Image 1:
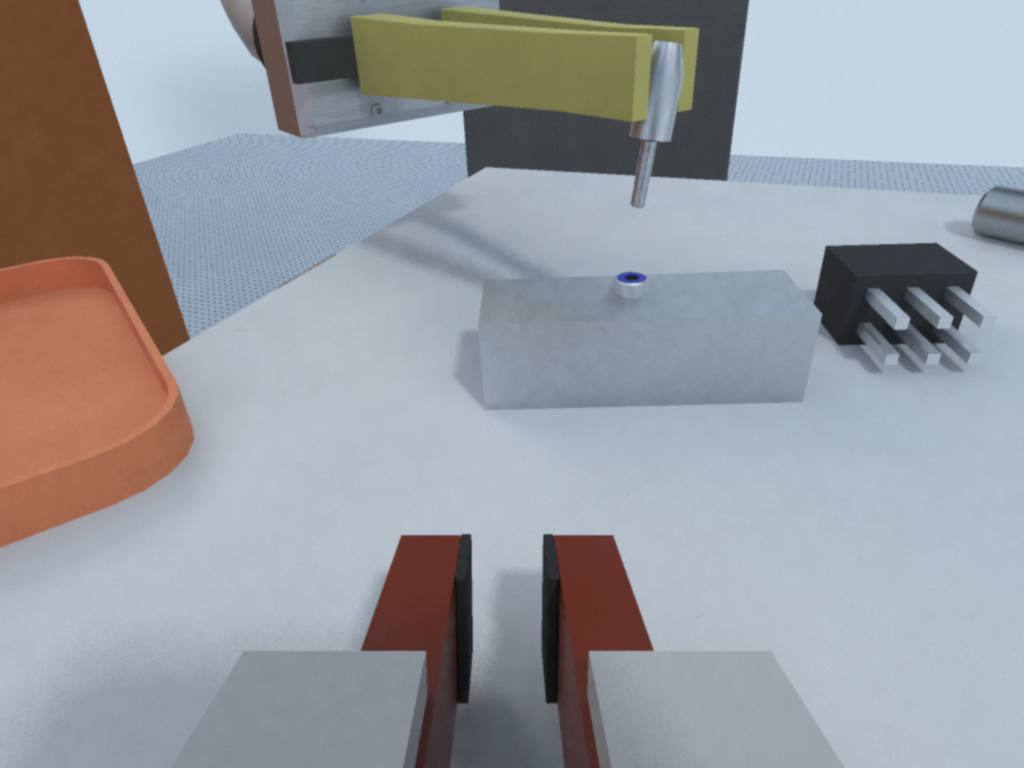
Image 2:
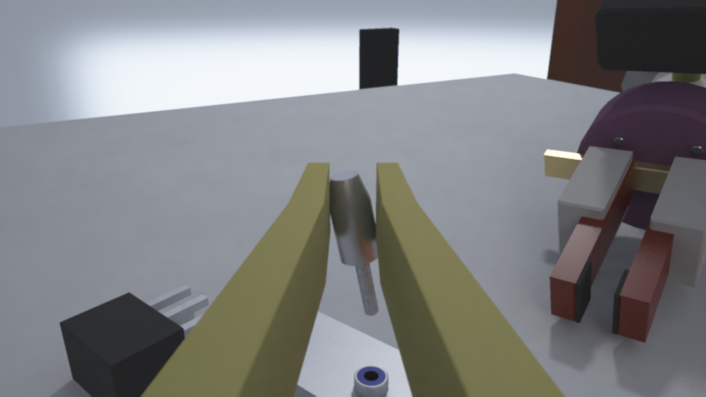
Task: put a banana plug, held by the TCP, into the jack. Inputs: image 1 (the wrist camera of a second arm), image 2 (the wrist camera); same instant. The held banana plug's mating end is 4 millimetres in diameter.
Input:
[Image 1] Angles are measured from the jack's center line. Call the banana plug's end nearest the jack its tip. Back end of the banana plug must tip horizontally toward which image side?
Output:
Left
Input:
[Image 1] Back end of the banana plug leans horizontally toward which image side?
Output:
Right
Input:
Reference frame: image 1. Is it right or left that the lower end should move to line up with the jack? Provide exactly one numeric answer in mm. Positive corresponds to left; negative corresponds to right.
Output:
0.5
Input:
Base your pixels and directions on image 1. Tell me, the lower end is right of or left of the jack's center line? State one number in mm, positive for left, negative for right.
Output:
-0.5
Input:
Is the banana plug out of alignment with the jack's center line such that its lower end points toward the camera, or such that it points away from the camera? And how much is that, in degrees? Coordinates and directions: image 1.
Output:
toward, 7°
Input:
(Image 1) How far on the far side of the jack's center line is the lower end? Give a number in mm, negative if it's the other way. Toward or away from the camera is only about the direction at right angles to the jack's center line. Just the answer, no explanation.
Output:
-0.4
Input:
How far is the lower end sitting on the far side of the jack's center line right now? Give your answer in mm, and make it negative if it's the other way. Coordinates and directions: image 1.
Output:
-0.4
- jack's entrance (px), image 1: (631, 277)
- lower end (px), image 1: (636, 207)
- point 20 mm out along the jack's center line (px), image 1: (635, 210)
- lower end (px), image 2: (372, 313)
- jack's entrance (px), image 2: (371, 375)
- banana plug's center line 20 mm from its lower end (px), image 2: (359, 248)
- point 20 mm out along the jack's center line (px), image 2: (372, 317)
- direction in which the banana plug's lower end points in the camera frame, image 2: [0.18, 0.92, 0.35]
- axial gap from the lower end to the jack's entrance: 21.0 mm
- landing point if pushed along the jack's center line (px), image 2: (371, 374)
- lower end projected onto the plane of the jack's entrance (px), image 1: (633, 278)
